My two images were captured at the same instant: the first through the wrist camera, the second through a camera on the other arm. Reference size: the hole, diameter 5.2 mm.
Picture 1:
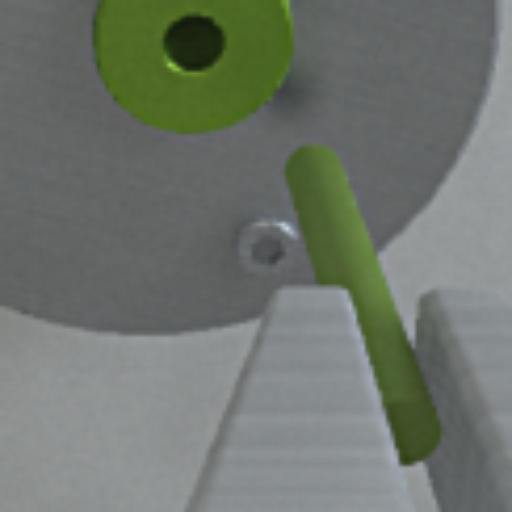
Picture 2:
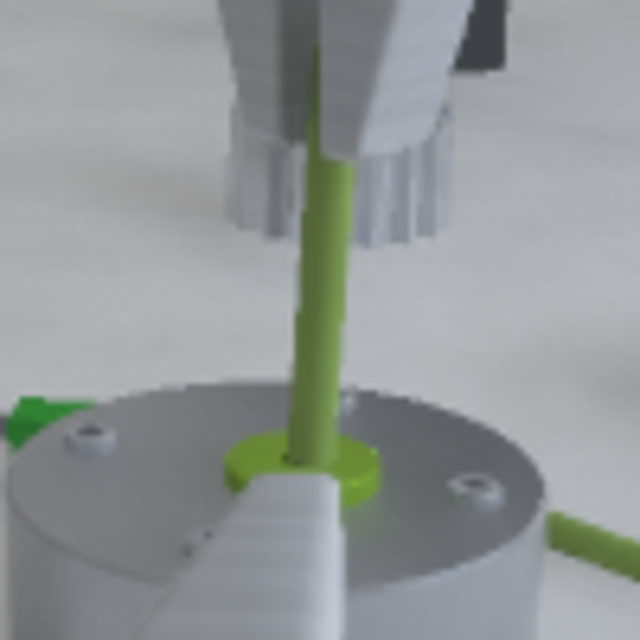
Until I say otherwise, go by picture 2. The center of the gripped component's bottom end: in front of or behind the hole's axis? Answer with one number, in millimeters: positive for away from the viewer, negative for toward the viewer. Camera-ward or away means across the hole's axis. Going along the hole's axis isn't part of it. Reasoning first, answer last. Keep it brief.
Picture 2: tip at (310, 458), hole at (303, 457)
Picture 1: tip at (312, 170), hole at (194, 44)
Let g be the gap along the axis, d the offset away from picture 2's camera, and s the offset to the right in picture 2
s ≈ 0.8 mm
In picture 2 it looks -0.1 mm out along the axis: 0.93 g + 0.38 d = -0.1
In picture 1 it looks 12.4 mm out along the axis: 0.38 g - 0.79 d - 0.48 s = 12.4
Solving: g = 5.4 mm, d = -13.6 mm
Answer: -13.6

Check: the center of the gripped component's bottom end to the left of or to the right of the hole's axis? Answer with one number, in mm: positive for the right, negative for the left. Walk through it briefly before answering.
Tip at (310, 458), hole at (303, 457)
Gap along the axis ≈ 5.4 mm
Pushed straight in, it lands at (309, 507)
Its miss has a component of 7.5 px to the right
Scale that way ≈ 9.49 px/mm
Offset = 7.5 / 9.49 = 0.8 mm
Answer: +0.8

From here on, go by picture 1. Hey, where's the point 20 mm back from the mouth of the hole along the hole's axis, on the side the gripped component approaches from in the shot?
(214, 143)

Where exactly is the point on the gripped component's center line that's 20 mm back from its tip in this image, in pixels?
(349, 276)

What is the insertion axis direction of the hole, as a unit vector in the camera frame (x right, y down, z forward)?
[0.00, -0.42, 0.91]

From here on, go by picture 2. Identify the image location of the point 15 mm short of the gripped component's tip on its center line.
(319, 316)

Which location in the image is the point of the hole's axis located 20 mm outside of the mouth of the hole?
(308, 281)

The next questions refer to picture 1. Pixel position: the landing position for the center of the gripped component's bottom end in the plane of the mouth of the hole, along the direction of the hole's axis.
(304, 143)

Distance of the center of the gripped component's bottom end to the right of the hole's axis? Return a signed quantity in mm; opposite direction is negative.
+7.0

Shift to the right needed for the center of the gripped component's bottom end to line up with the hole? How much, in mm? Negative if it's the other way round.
-7.0
